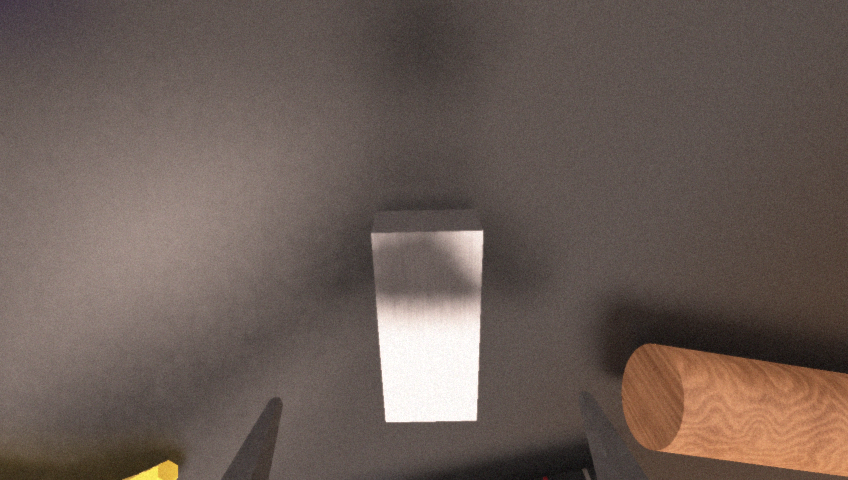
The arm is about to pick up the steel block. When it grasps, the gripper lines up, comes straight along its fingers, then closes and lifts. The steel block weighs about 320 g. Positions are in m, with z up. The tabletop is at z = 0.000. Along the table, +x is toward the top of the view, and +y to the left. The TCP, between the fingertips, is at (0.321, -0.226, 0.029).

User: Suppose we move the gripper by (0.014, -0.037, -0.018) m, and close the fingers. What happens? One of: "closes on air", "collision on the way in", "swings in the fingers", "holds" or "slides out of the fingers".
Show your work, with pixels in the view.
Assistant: Open fingertips: (402, 329) and (679, 324)
Their height above the table: 0.012 m
Way in: a finger hits the steel block at (402, 348).
Answer: collision on the way in
